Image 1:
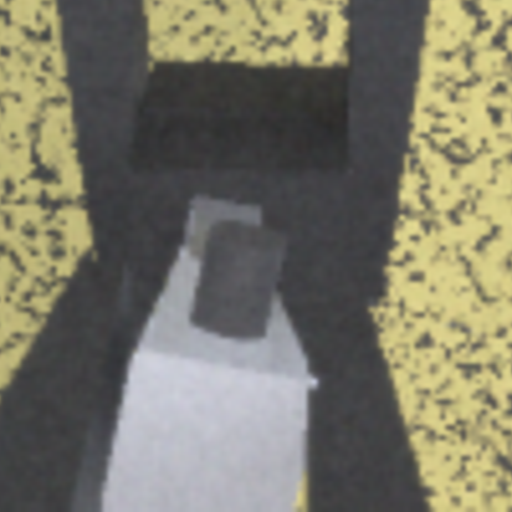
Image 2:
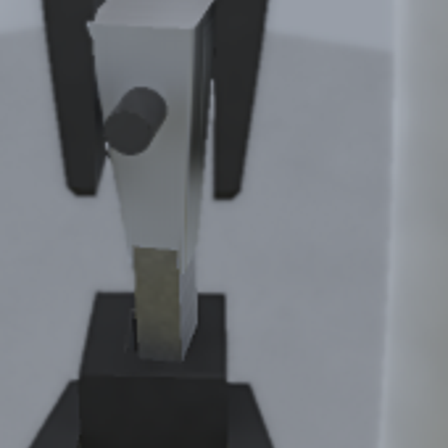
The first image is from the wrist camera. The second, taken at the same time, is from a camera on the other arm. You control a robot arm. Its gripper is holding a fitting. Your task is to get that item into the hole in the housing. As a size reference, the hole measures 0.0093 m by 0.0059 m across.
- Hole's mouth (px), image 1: [236, 293]
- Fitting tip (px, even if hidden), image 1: [215, 251]
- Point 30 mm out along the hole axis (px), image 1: [221, 483]
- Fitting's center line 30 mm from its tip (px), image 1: [207, 411]
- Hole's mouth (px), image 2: [156, 329]
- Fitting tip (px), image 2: [169, 341]
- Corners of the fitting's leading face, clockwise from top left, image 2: [157, 321], [196, 325], [181, 363], [140, 358]
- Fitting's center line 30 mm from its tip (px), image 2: [159, 91]
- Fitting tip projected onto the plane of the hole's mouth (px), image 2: [169, 345]
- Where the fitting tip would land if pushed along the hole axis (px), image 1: [215, 249]

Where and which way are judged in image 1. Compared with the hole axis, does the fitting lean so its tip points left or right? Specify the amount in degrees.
Left, 1°

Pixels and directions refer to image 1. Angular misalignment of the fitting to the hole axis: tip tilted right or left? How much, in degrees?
Left, 1°

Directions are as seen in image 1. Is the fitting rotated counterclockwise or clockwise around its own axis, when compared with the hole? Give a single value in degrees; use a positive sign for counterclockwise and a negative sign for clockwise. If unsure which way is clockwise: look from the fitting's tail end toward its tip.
-11

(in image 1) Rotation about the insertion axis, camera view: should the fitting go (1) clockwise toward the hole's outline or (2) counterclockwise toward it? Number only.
2

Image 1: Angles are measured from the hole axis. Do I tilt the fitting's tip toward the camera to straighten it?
Yes.

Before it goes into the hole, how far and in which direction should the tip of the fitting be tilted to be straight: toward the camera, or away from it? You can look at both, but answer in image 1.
3° toward the camera

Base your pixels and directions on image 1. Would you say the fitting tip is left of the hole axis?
Yes

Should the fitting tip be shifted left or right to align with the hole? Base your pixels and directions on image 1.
Right

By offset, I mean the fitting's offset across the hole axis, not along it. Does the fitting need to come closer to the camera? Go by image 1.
No.

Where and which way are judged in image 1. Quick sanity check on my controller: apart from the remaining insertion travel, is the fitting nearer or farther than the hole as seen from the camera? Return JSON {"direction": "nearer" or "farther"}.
{"direction": "nearer"}

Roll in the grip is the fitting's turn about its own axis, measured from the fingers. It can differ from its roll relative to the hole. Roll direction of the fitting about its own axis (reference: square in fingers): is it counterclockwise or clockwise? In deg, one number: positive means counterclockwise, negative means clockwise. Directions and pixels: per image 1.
-11
